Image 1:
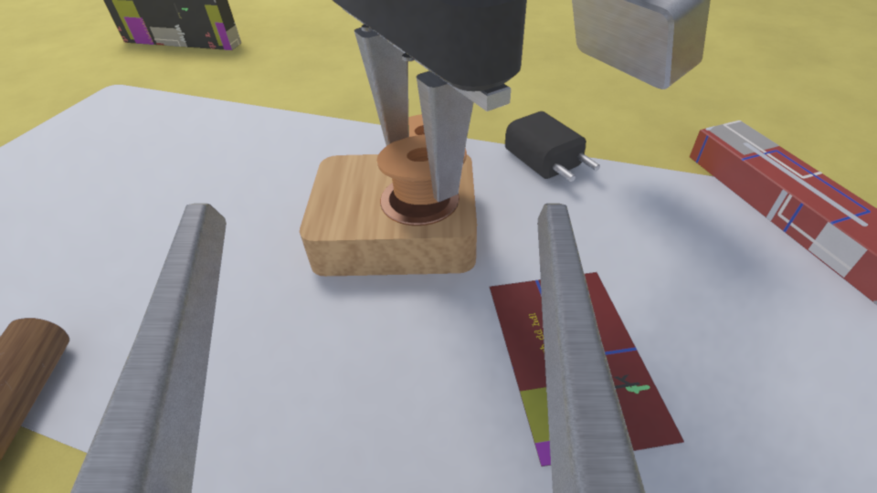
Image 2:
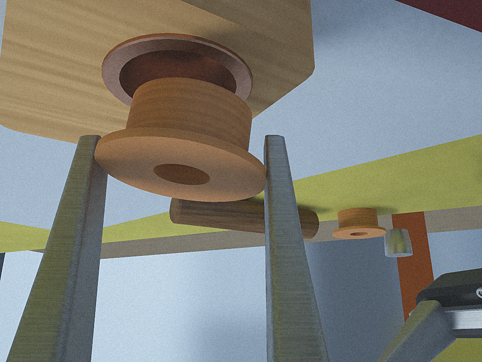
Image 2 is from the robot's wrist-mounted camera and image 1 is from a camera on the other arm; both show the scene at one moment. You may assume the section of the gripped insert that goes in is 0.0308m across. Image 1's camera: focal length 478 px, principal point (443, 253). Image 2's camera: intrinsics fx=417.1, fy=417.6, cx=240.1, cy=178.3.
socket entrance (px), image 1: (419, 197)
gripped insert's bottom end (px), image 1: (425, 187)
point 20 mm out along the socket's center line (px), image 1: (416, 164)
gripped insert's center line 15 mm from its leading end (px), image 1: (422, 159)
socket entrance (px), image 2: (178, 86)
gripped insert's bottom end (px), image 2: (193, 112)
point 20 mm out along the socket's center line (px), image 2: (174, 155)
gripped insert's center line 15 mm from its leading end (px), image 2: (183, 165)
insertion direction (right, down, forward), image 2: [0.00, -0.94, 0.33]
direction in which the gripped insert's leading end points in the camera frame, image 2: [0.12, -0.93, 0.35]
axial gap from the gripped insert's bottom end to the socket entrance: 9 mm
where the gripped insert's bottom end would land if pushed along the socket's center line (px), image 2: (194, 83)
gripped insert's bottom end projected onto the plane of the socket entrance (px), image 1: (426, 200)
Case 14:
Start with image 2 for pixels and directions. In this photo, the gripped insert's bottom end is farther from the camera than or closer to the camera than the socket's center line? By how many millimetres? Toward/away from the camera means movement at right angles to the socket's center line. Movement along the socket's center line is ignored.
closer, 2 mm
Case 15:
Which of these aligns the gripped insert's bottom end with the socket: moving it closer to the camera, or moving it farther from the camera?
farther
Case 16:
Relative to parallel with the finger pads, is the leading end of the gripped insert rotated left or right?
right
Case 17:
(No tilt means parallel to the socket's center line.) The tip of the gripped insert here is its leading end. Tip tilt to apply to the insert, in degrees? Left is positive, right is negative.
+7°
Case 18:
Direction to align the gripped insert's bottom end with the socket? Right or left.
left
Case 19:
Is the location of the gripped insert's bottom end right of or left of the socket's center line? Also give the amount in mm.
right, 4 mm
